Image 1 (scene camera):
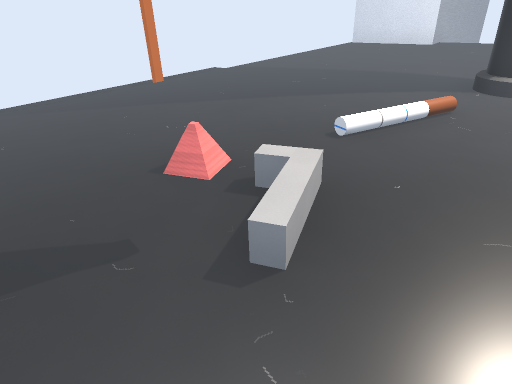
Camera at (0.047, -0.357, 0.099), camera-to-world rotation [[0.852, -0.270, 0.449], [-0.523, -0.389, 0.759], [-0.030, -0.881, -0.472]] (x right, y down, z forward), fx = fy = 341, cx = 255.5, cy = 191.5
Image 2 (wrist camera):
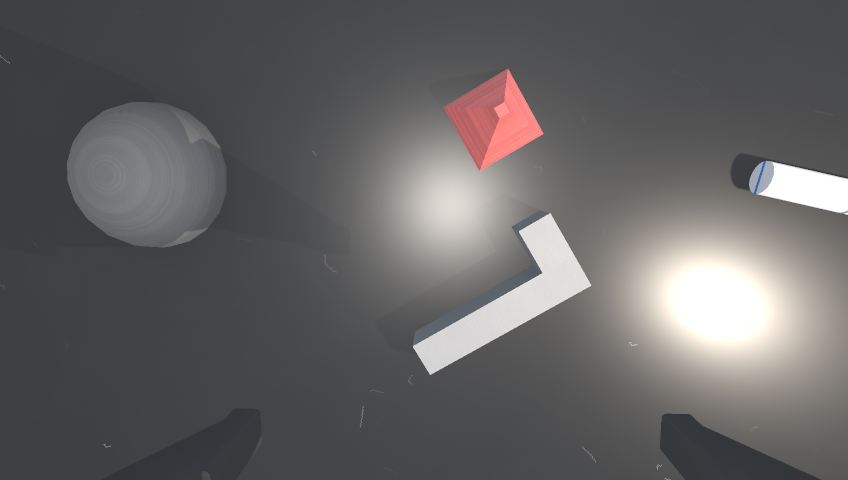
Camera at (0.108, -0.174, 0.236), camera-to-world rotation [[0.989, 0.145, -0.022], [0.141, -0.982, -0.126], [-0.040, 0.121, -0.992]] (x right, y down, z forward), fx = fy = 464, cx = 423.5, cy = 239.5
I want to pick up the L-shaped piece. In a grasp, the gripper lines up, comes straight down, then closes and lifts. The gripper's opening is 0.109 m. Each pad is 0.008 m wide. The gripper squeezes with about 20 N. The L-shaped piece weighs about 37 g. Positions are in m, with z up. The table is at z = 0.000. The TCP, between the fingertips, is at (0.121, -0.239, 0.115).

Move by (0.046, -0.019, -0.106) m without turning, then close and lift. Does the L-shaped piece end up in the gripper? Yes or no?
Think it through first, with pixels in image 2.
Open fingertips: (427, 365) and (644, 367)
Their height above the table: 0.009 m
Way in: a finger hits the L-shaped piece at (425, 367).
Answer: No
